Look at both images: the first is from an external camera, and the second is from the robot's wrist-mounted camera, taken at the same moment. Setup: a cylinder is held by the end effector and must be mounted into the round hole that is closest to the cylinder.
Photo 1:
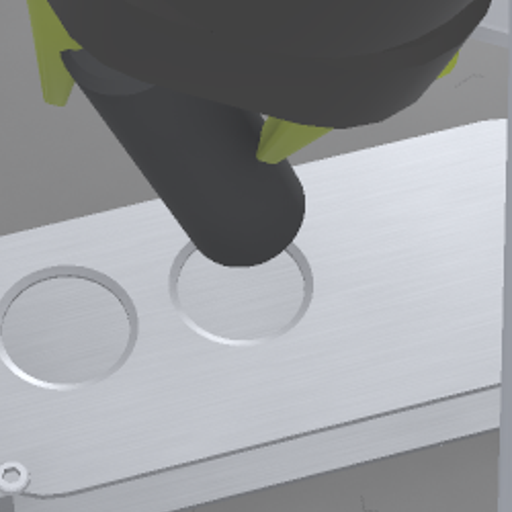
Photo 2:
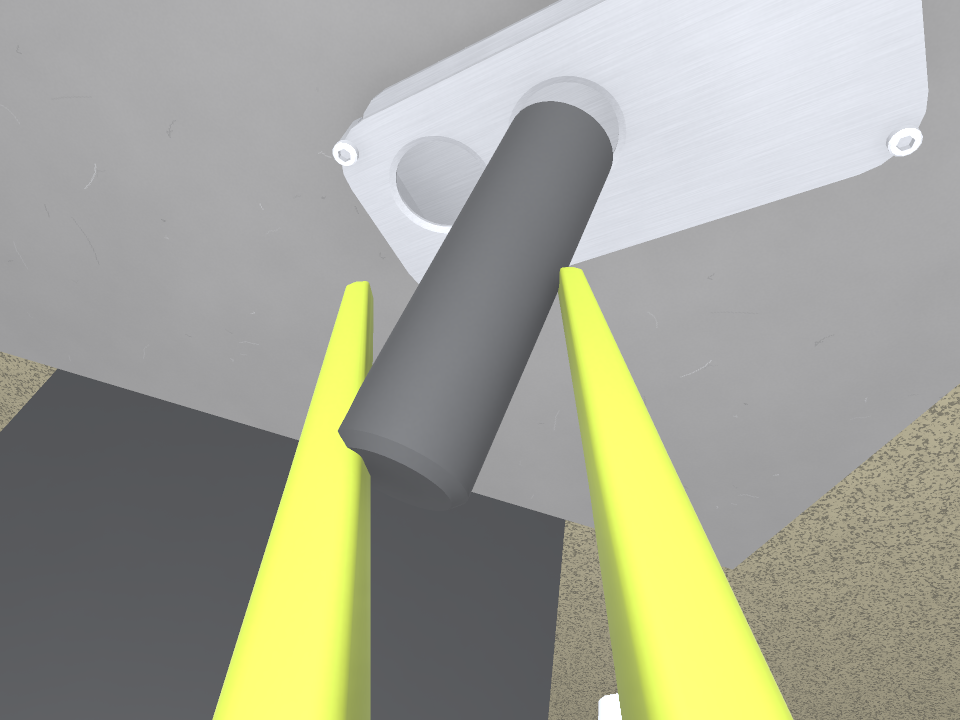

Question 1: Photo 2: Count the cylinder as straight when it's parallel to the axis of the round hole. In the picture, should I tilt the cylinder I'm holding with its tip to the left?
Yes
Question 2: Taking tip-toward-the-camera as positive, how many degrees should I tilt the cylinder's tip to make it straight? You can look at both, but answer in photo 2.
-15 degrees
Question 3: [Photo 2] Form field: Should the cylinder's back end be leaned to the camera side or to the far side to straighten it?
The back end should be leaned 15° to the camera side.
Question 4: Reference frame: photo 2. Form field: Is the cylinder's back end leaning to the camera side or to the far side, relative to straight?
The back end leans 15° to the far side.
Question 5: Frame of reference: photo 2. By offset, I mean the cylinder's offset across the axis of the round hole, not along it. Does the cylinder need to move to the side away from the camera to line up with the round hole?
Yes
